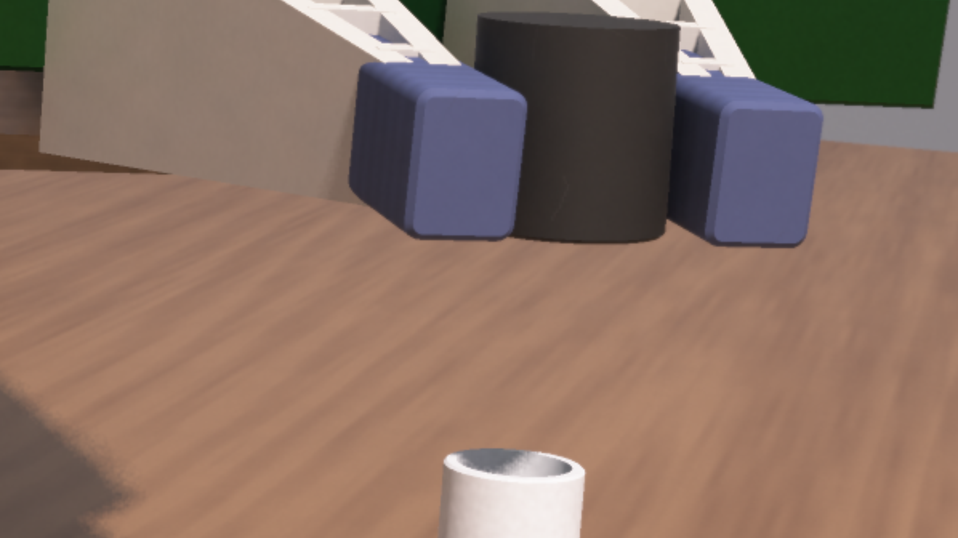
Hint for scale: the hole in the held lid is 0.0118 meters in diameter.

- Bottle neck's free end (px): (514, 463)
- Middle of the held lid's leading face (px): (564, 229)
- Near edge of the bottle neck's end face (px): (512, 479)
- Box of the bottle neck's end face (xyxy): [444, 447, 585, 480]
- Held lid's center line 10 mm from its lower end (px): (573, 95)
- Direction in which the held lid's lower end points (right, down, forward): [-0.05, 0.98, 0.20]
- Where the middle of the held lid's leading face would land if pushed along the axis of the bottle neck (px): (543, 479)
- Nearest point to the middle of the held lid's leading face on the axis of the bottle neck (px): (534, 218)
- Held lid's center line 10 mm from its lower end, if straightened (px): (576, 95)

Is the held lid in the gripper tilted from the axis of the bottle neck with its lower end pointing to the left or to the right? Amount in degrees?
1° right

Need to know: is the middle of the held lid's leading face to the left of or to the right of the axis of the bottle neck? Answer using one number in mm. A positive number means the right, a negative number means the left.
2

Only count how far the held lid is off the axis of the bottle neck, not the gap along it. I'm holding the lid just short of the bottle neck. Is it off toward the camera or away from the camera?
It's off toward the camera.

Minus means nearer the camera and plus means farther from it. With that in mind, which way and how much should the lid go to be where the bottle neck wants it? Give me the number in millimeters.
+5 mm

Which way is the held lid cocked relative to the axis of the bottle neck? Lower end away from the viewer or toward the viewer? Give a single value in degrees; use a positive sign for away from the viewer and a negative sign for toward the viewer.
0
